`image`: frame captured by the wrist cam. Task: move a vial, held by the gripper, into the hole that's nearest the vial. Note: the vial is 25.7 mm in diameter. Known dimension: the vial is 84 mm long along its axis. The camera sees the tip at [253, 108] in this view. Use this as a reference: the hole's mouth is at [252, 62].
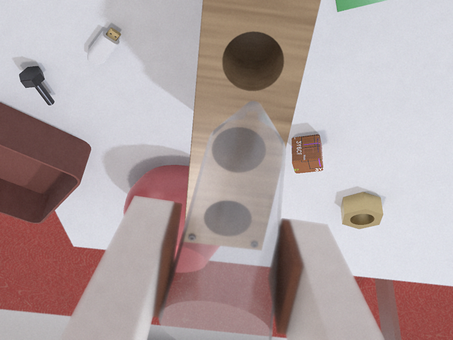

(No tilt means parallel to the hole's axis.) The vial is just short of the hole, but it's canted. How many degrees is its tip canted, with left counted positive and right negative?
-7°
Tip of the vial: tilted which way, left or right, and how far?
7° to the right
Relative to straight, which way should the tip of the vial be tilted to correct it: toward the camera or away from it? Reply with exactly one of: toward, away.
away
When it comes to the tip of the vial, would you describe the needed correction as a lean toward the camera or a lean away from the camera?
Away
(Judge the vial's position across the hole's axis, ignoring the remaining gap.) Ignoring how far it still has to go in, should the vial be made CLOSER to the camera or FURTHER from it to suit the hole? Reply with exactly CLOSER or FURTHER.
FURTHER
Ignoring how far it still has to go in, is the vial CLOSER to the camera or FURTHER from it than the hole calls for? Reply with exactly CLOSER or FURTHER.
CLOSER
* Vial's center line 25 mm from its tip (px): [245, 154]
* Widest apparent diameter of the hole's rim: 62 px
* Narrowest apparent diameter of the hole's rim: 59 px
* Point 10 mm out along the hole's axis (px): [253, 70]
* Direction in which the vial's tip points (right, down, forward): [0.15, -0.70, 0.70]
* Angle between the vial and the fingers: 27°
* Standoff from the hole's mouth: 50.8 mm
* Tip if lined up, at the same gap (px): [254, 114]
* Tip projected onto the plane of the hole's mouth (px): [252, 57]
